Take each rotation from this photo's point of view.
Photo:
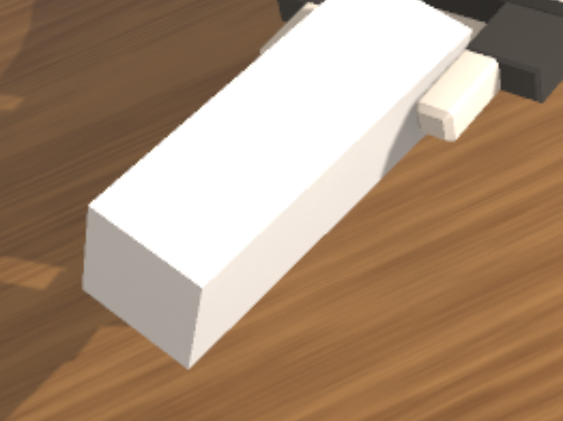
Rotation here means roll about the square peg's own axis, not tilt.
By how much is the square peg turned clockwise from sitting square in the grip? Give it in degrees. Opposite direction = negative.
+17
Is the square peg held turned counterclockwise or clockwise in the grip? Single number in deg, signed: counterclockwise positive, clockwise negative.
-17
